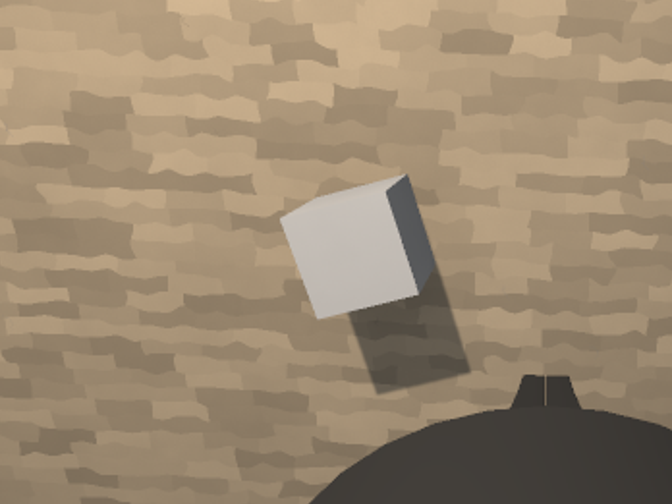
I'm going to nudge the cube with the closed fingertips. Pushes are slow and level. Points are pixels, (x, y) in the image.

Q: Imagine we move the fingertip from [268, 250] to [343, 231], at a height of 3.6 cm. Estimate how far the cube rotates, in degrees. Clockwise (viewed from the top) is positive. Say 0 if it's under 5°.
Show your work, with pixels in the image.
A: In the image, it goes mostly right.
The center of mass is at [364, 243]. Projected to the push's height, it's at [359, 248].
The push's line passes above the center of mass.
Pushing right, above the center of mass, turns it clockwise.
Answer: 22
